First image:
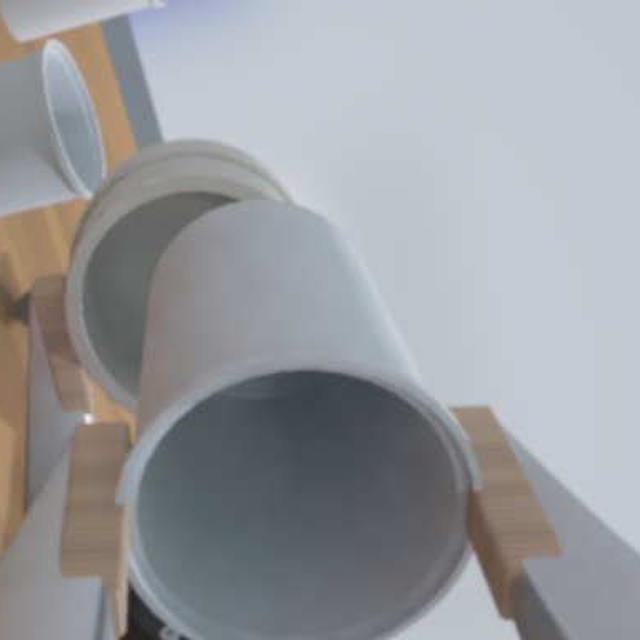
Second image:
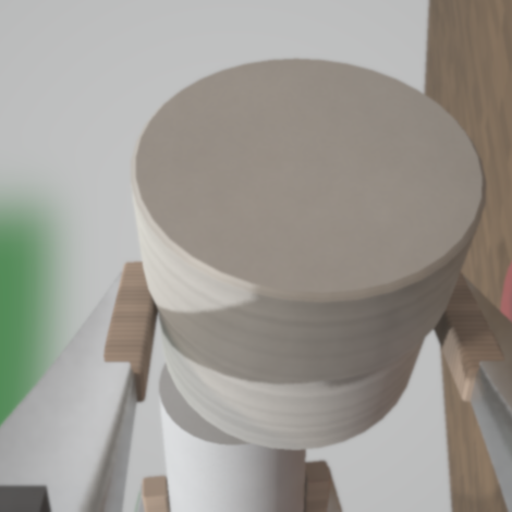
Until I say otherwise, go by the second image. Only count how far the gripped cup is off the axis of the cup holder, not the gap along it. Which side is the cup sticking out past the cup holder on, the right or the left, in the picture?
left
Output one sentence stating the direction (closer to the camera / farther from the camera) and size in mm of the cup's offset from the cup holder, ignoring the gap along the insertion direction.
The cup is 5.9 mm farther from the camera.
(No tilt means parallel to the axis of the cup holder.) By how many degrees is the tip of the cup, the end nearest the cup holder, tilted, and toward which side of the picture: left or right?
2° to the left
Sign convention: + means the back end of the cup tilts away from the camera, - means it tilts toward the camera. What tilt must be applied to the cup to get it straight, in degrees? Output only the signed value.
+9
